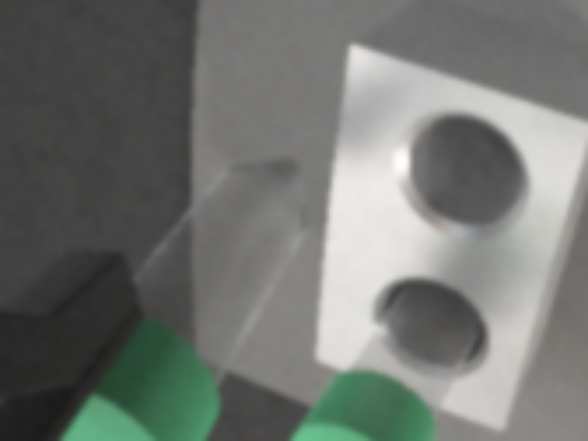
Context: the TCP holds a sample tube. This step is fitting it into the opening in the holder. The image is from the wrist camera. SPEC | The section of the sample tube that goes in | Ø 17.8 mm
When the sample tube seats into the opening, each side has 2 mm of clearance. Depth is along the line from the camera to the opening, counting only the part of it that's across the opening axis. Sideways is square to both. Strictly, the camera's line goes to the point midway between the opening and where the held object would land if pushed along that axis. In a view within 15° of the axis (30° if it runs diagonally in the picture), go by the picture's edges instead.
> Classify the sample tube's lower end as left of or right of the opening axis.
Left
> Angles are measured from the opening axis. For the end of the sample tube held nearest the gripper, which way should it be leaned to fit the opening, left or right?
left
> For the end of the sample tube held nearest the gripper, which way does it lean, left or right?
right
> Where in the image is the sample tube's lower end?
(289, 168)
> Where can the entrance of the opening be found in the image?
(460, 176)
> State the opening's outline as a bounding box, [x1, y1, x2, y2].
[403, 119, 520, 230]
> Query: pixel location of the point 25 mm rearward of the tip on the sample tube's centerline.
(236, 241)
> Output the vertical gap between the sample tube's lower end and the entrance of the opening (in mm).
5.4
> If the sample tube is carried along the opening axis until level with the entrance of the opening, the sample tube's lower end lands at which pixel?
(303, 156)
